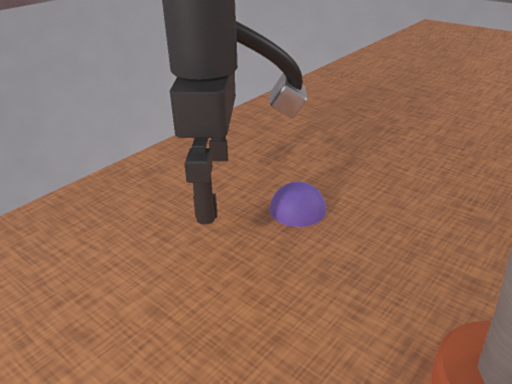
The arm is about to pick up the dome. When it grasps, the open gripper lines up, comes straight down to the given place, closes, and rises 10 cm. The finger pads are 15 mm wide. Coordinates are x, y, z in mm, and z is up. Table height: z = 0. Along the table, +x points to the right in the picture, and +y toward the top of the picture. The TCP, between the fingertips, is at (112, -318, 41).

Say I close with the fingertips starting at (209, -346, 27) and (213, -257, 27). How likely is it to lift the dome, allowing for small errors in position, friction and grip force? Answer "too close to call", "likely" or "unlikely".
unlikely
